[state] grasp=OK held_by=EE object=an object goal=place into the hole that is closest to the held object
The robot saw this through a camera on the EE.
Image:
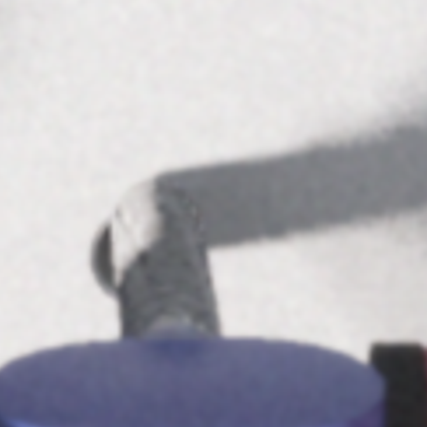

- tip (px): [156, 219]
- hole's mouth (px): [142, 257]
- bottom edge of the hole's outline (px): [142, 302]
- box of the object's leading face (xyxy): [113, 177, 199, 260]
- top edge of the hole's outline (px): [143, 211]
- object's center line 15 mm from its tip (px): [167, 307]
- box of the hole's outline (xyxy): [96, 211, 189, 302]
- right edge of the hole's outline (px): [189, 258]
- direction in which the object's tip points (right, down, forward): [0.11, -0.26, 0.96]
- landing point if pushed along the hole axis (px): [156, 217]
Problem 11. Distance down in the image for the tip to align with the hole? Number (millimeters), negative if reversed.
2
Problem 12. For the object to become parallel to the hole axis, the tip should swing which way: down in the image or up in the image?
down
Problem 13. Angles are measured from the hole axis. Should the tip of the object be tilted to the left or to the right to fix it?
The tip should be tilted to the right.
